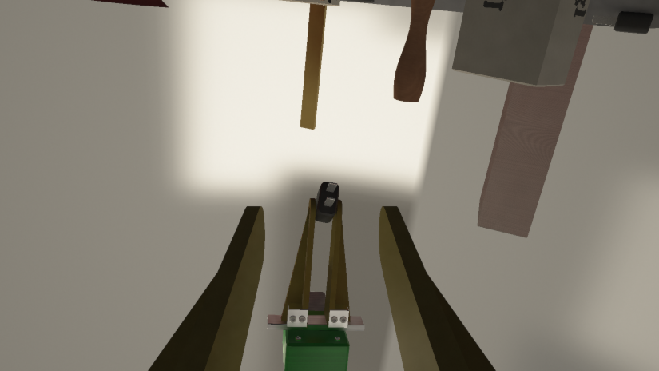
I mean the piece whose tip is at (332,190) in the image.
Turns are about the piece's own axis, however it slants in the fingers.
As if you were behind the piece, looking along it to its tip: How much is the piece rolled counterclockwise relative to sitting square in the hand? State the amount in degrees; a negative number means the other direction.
8.2
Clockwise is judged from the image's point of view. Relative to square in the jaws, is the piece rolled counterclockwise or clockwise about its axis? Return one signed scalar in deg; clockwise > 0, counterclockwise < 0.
8.2
